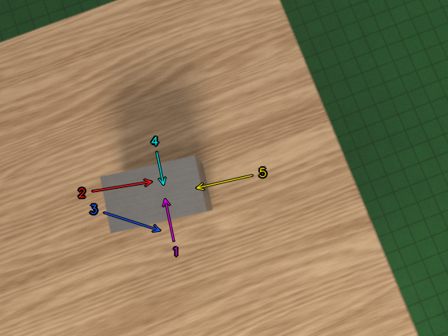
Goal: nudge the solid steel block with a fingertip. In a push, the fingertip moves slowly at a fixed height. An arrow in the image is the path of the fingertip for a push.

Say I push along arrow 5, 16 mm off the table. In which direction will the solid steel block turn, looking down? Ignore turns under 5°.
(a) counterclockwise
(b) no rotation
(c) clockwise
b
